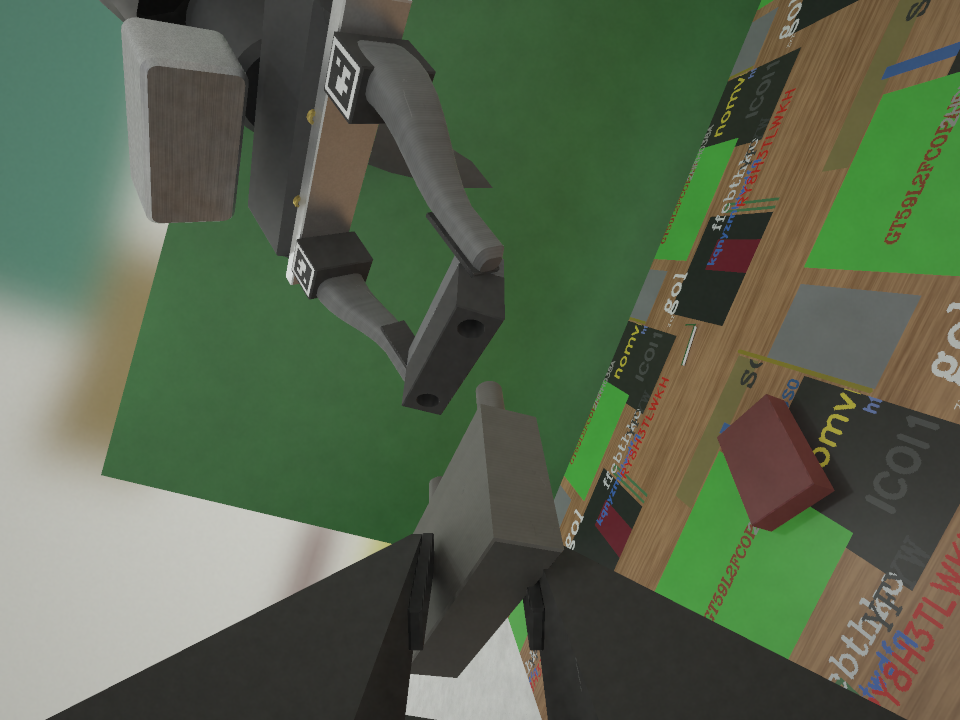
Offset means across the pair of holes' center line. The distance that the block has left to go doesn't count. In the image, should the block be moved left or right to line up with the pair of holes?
Left

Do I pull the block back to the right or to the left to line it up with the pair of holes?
left

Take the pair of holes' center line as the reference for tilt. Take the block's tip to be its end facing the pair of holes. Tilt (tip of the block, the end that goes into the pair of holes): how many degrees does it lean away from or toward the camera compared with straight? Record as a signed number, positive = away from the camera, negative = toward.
13°

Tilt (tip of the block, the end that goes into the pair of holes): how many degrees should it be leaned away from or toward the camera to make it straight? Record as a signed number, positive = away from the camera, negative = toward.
-13°

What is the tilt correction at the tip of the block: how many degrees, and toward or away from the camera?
13° toward the camera

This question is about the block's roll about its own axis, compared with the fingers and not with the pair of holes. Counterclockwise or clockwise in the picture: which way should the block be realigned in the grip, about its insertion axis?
counterclockwise

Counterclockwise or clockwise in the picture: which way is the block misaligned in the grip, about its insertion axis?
clockwise

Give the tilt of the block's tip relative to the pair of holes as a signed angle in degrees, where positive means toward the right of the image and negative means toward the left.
-4°

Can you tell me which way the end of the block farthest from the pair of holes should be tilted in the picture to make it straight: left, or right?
Left
